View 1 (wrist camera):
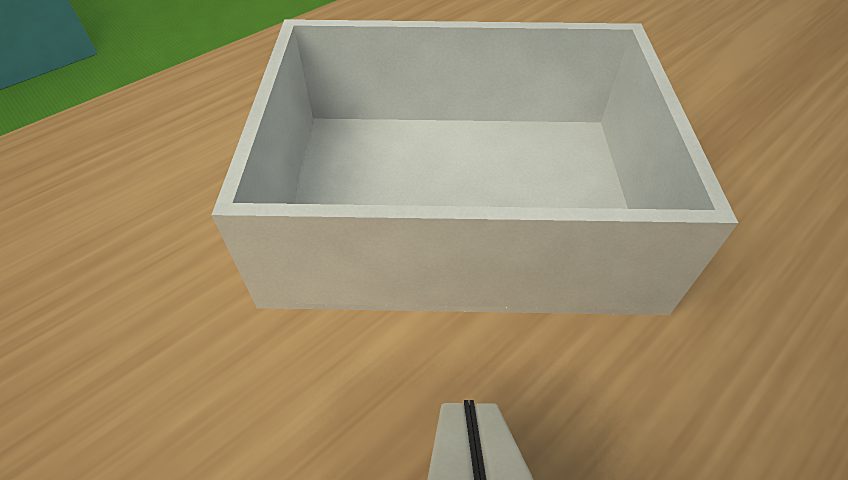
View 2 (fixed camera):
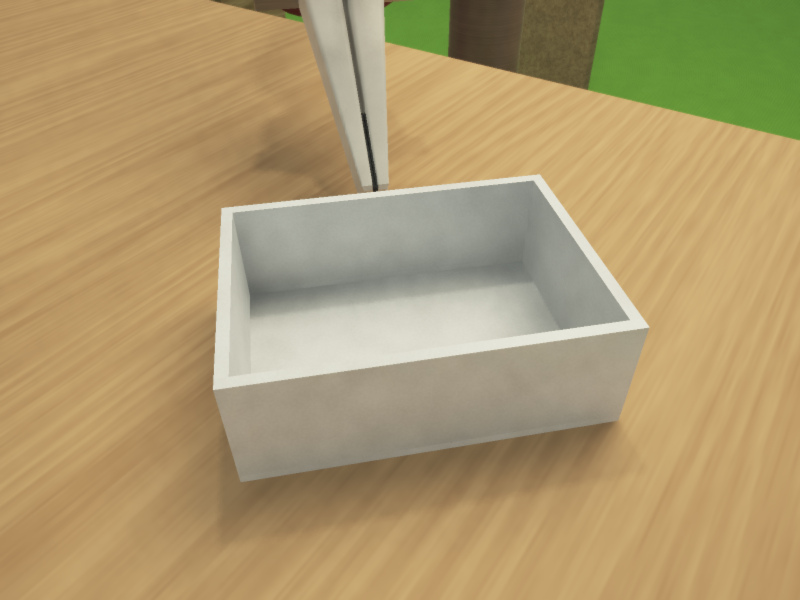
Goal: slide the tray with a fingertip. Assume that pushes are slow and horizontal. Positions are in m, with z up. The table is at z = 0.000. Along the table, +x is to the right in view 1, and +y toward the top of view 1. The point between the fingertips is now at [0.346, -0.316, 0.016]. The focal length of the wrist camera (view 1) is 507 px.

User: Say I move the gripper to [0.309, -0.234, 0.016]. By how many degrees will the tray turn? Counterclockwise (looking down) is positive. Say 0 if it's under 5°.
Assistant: -31

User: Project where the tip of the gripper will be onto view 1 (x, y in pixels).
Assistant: [342, 179]

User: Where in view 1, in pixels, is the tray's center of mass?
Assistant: [461, 169]

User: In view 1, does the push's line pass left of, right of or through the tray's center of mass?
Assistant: Left of it

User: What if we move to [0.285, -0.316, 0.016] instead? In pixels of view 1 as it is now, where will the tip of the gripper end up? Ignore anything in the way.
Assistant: [200, 433]

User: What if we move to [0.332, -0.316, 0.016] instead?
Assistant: [406, 433]

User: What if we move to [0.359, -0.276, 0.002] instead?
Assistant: [500, 312]

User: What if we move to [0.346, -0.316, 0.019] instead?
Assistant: [468, 429]
